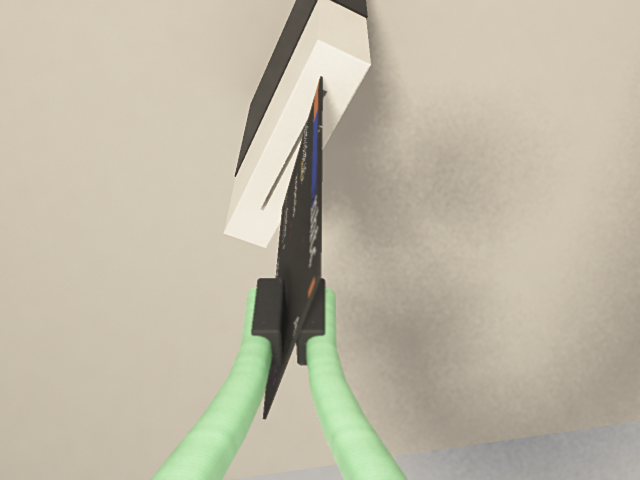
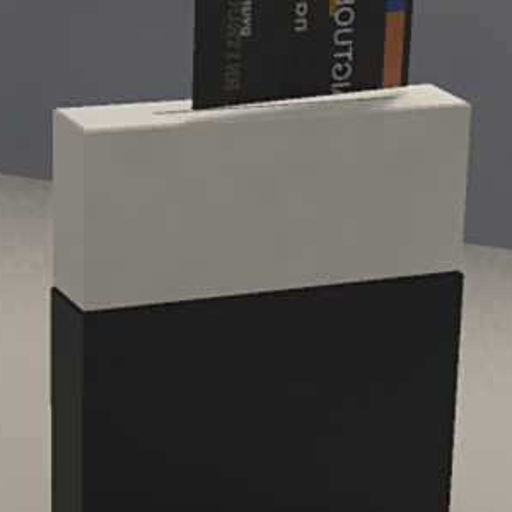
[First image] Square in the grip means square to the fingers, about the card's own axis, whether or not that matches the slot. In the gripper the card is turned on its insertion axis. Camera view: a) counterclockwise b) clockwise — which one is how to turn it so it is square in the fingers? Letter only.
a

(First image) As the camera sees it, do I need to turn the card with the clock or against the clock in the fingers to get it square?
against

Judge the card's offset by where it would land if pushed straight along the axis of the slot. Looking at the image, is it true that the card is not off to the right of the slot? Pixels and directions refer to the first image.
No

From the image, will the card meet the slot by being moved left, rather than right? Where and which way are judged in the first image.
Yes

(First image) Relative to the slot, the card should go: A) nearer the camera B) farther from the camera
B

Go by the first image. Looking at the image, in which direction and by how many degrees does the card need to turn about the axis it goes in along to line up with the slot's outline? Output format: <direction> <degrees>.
clockwise 10

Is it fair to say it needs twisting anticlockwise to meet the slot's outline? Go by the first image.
No
